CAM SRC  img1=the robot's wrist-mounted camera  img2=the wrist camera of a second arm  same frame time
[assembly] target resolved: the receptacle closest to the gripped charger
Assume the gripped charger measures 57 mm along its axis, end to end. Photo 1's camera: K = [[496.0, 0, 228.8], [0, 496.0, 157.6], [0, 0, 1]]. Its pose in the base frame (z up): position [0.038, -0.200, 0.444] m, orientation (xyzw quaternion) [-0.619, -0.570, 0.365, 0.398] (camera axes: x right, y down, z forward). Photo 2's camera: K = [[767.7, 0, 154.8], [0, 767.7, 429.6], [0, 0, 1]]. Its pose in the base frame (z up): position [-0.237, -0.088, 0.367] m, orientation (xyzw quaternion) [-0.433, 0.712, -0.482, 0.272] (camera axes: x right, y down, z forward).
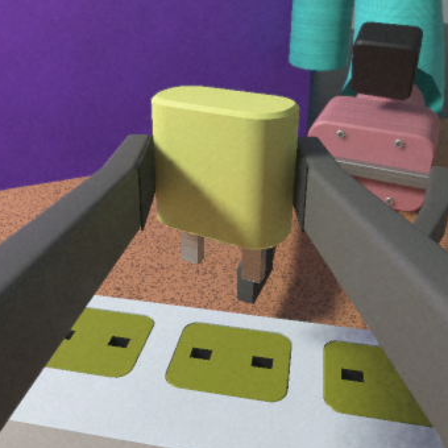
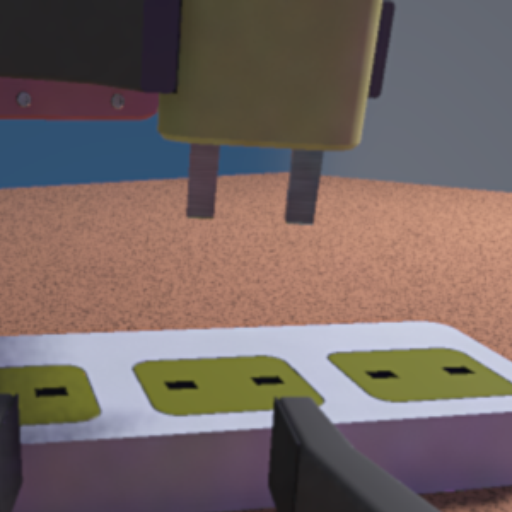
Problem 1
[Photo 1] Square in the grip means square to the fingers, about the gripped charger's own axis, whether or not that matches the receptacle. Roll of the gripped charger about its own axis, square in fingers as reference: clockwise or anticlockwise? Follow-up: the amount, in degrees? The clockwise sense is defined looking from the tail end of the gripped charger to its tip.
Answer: 27° clockwise
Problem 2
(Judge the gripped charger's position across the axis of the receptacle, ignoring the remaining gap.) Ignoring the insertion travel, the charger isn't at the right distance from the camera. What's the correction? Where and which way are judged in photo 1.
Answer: Move it farther from the camera.
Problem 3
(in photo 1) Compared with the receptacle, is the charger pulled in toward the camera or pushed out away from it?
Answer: Pulled in
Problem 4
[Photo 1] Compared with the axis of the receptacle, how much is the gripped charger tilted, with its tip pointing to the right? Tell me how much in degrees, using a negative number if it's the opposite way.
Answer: 0
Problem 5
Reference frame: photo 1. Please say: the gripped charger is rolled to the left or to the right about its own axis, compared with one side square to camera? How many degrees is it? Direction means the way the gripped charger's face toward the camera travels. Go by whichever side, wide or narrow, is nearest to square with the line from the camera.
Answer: 27° left
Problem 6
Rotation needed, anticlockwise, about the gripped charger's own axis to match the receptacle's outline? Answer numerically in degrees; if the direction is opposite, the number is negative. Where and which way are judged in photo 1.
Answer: 17
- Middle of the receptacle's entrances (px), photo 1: (231, 358)
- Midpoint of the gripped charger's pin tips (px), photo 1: (222, 269)
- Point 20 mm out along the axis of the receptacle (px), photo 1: (232, 311)
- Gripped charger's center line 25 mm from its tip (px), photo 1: (222, 199)
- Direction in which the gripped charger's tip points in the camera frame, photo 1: [-0.01, 0.94, 0.35]
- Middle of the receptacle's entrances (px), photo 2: (224, 382)
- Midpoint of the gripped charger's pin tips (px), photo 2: (249, 220)
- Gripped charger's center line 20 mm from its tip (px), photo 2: (258, 124)
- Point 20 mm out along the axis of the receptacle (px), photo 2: (232, 302)
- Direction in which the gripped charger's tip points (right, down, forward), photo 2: [-0.05, 0.89, 0.45]
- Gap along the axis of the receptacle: 38.1 mm
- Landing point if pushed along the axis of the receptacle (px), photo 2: (233, 377)
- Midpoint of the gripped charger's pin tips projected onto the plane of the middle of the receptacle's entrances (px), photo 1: (221, 362)
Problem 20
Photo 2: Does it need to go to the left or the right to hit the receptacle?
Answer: left
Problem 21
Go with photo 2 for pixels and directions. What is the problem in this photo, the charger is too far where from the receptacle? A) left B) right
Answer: B
